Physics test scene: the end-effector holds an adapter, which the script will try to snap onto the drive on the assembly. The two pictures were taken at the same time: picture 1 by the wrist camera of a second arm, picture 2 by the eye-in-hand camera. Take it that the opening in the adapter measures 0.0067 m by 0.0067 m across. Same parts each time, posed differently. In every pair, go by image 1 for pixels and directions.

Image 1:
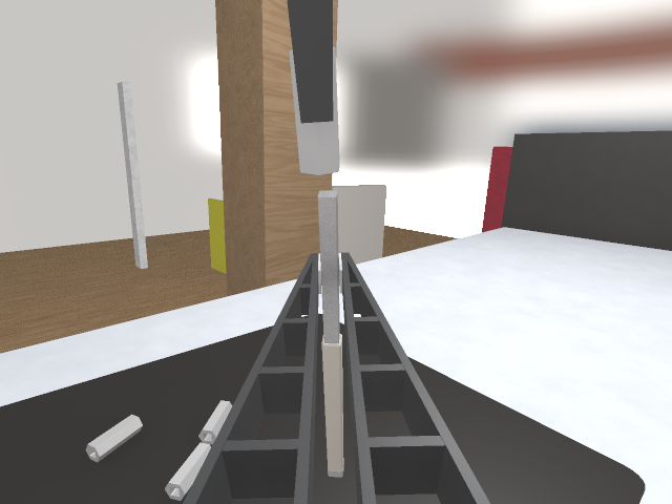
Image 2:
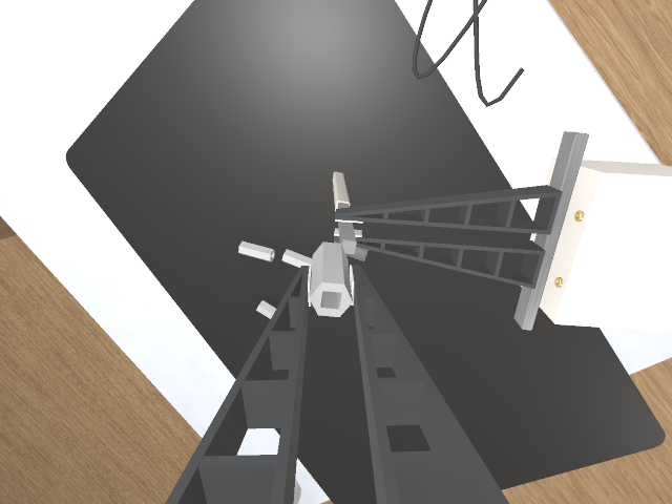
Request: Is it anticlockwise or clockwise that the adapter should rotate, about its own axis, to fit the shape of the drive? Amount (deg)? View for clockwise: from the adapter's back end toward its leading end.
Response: Clockwise, 1.9 degrees
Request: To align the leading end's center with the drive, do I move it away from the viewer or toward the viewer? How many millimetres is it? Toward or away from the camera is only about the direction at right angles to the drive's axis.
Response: Toward, 8.3 mm
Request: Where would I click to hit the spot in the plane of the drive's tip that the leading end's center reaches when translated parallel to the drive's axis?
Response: (321, 185)
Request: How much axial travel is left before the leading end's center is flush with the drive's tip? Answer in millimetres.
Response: 6.1 mm

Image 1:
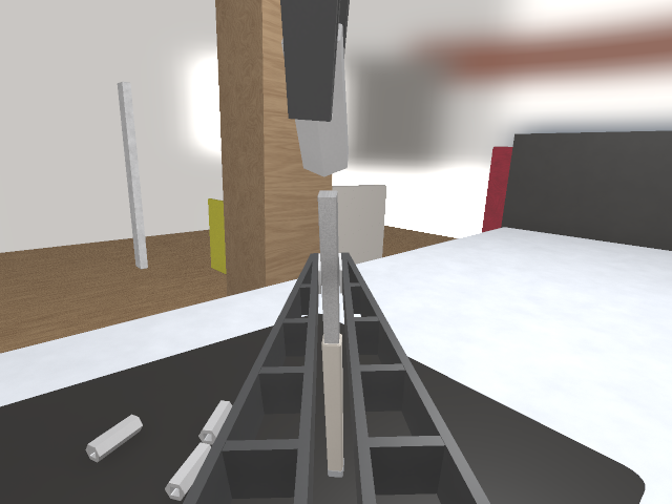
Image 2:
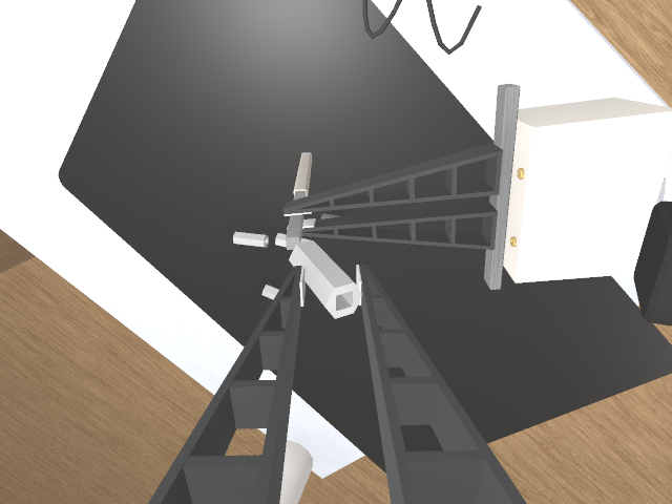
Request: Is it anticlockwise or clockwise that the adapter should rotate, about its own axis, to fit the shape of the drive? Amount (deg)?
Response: Anticlockwise, 0.4 degrees
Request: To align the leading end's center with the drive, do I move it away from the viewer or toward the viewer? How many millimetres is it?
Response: Away, 6.4 mm
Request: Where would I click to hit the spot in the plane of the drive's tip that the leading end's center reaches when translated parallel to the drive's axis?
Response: (327, 200)
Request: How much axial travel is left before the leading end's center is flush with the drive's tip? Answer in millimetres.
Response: 13.4 mm

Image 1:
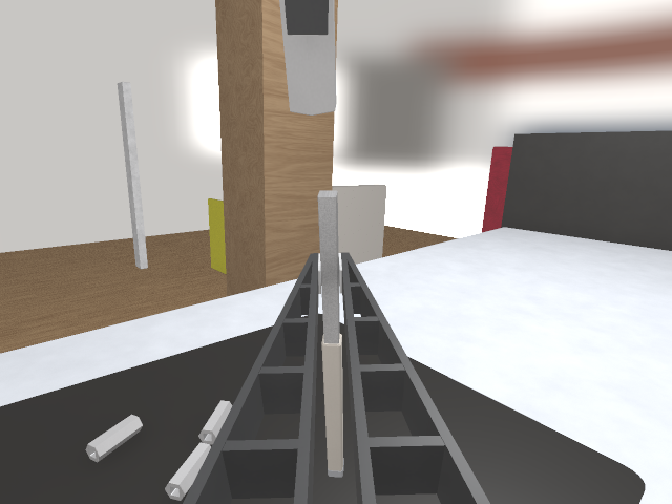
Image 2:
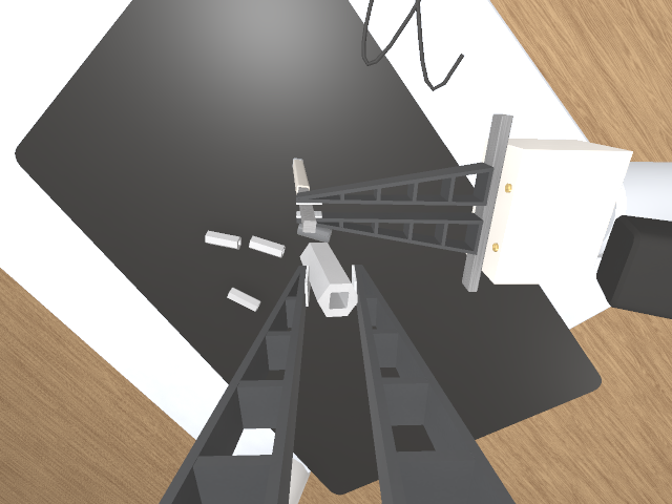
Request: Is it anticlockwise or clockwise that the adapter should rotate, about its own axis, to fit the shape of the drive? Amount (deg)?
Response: Clockwise, 2.0 degrees
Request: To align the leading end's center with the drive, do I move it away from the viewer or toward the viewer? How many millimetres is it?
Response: Away, 1.4 mm
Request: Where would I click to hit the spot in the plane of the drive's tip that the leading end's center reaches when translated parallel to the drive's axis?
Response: (317, 195)
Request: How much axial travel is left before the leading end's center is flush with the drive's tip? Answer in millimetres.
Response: 28.0 mm

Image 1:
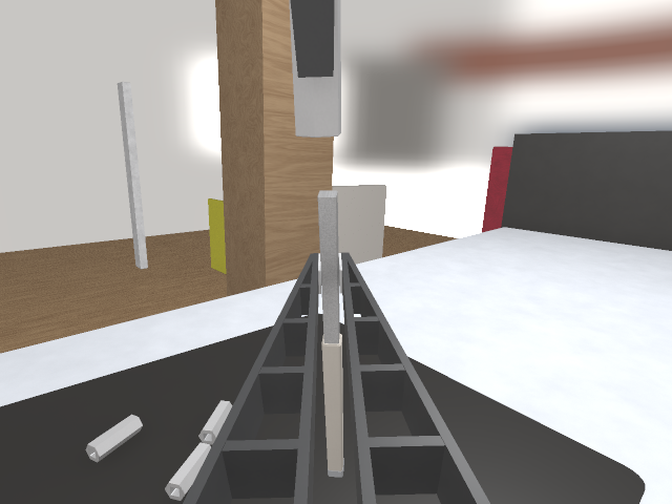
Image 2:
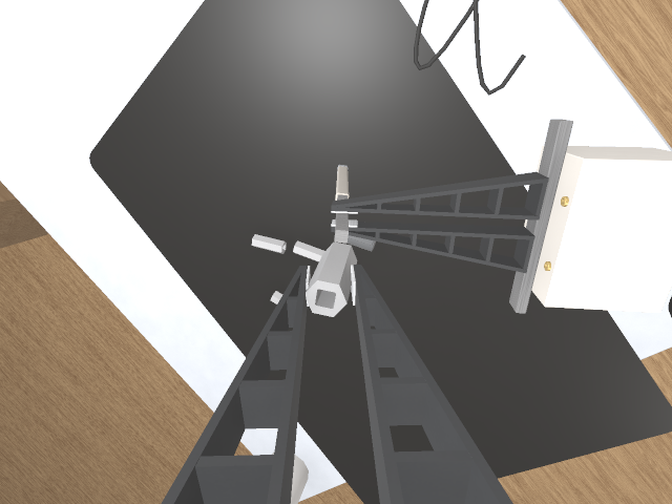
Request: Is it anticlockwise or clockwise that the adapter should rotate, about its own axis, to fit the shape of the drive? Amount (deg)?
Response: Anticlockwise, 2.0 degrees
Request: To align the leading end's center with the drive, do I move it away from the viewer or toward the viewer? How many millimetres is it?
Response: Toward, 0.5 mm
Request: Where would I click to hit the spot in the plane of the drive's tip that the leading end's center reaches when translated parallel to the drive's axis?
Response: (321, 193)
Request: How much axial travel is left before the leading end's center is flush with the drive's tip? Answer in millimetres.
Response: 19.5 mm
